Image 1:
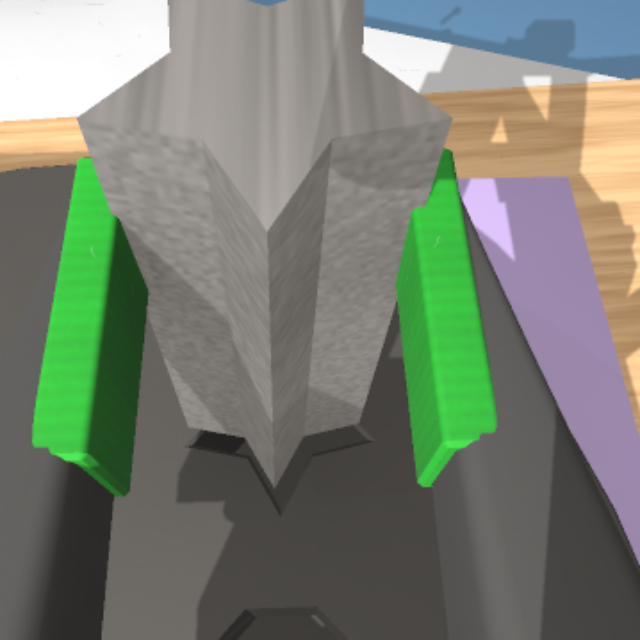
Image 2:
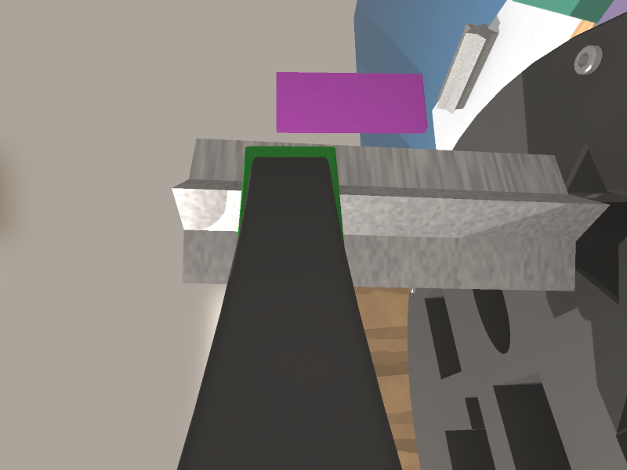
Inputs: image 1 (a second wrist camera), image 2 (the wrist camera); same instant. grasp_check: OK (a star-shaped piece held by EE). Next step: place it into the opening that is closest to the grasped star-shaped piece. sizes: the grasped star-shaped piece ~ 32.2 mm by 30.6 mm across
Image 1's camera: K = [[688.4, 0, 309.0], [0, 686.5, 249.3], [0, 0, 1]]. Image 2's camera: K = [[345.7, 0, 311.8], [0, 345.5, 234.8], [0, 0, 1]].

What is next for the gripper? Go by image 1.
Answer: Tilt the star-shaped piece's back end 2.1 degrees left, pivoting on its tip. Shift the star-shaped piece 0.8 mm right and 0.8 mm towards the camera. Then guide it straight in.
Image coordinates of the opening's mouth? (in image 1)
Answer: (279, 413)
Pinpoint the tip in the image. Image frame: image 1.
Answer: (274, 398)
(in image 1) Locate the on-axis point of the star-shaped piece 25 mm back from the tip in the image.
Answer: (272, 345)
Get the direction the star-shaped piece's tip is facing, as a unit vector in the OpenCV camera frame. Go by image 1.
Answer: [-0.04, 0.53, 0.85]
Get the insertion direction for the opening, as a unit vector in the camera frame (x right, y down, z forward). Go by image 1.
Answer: [0.00, 0.51, 0.86]
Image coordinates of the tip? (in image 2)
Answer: (547, 225)
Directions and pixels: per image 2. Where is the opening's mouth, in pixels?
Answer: (579, 226)
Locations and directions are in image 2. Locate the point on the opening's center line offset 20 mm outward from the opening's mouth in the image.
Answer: (499, 226)
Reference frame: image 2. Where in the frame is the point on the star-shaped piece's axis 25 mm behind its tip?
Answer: (447, 222)
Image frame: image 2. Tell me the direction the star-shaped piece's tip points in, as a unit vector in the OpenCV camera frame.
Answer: [1.00, 0.03, 0.07]
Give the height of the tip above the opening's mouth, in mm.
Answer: 7.3
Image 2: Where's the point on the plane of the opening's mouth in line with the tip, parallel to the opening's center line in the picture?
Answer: (575, 225)
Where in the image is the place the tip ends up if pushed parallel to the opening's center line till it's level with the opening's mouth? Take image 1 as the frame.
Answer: (275, 410)
